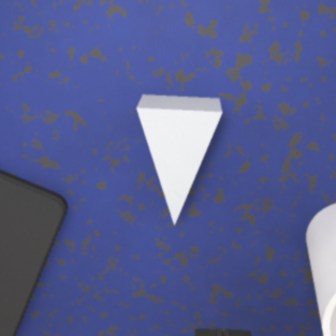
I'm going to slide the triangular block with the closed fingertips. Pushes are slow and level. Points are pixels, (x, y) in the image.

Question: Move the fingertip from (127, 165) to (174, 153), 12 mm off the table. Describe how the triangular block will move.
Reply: It slides, and turns counterclockwise by about 25° (seen from above).
